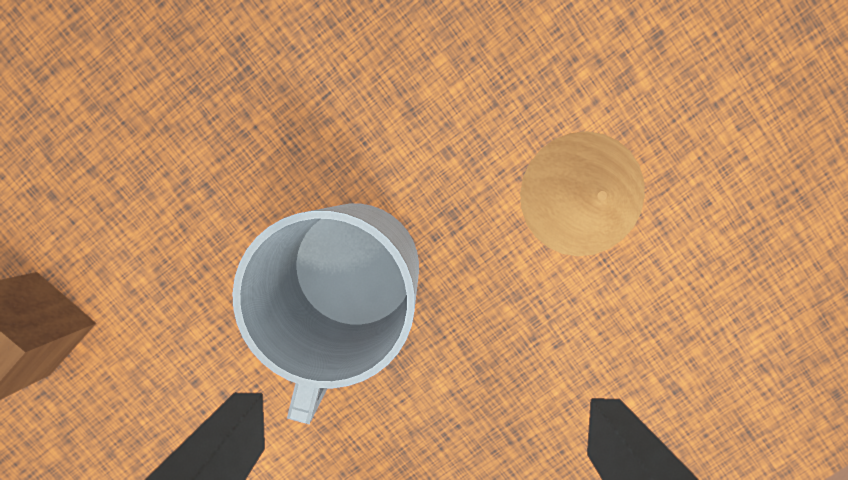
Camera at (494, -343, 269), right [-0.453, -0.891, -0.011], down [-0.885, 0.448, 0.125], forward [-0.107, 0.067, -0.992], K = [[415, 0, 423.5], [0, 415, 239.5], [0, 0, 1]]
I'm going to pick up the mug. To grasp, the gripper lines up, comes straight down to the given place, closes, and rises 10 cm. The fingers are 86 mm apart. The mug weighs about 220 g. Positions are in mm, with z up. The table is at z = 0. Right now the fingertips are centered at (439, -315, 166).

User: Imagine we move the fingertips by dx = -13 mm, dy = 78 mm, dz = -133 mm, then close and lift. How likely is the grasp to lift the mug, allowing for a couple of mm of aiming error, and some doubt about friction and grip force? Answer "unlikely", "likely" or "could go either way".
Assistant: likely

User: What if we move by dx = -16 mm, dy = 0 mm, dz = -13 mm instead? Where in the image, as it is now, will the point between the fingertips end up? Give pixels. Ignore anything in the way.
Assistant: (449, 443)

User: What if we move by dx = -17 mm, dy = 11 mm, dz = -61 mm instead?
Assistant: (421, 387)
